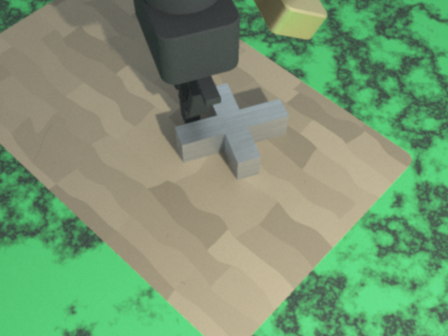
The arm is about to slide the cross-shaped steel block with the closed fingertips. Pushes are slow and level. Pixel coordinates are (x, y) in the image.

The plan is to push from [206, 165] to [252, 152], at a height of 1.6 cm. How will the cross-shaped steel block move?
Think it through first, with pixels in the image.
In the image, it goes mostly right.
The center of mass is at [232, 130].
The push's line passes below the center of mass.
Pushing right, below the center of mass, turns it counterclockwise.
Answer: It slides, and turns counterclockwise by about 25° (seen from above).
